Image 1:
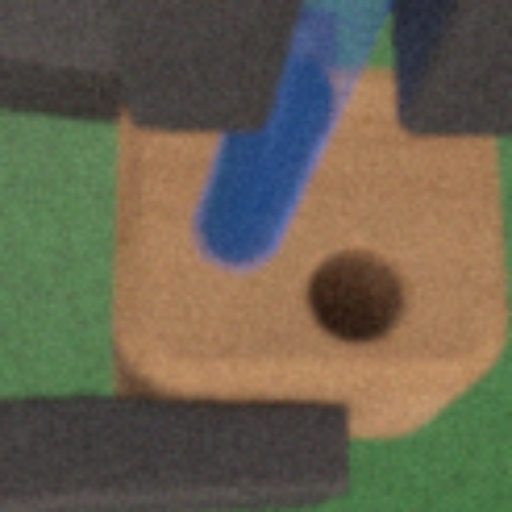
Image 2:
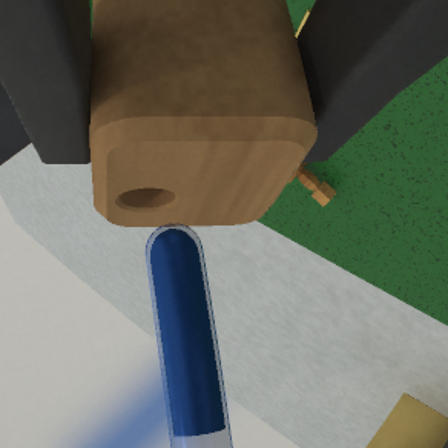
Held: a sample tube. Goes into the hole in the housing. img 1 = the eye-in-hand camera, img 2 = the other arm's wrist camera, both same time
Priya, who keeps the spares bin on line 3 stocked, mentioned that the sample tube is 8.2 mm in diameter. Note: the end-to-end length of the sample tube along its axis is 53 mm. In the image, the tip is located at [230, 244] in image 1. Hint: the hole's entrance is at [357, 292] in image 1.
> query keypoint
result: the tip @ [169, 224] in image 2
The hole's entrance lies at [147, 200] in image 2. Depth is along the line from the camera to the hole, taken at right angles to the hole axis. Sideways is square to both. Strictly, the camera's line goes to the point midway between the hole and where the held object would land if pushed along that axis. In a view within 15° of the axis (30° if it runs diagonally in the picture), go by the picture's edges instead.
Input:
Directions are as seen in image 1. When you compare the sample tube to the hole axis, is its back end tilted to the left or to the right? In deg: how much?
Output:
1.1° right
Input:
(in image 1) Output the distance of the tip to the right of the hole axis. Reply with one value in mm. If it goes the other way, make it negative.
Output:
-13.0
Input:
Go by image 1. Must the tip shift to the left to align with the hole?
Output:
No
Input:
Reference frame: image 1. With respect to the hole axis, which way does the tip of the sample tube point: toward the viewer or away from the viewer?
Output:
Toward
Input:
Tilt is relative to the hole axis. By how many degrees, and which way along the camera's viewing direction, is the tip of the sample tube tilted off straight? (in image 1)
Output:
7.7° toward the camera
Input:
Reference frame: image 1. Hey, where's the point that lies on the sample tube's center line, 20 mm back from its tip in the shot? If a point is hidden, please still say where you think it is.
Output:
[268, 150]
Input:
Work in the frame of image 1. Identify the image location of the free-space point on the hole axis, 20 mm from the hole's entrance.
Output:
[394, 235]
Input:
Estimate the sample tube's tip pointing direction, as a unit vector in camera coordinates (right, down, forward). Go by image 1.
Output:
[-0.09, 0.54, 0.84]
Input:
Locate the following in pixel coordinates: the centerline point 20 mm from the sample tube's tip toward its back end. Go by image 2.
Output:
[190, 363]
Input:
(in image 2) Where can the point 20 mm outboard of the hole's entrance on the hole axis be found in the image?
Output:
[150, 315]
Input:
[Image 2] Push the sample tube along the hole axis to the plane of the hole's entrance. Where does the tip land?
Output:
[166, 167]
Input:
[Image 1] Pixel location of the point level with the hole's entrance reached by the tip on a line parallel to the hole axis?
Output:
[222, 270]
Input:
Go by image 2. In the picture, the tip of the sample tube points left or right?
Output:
left
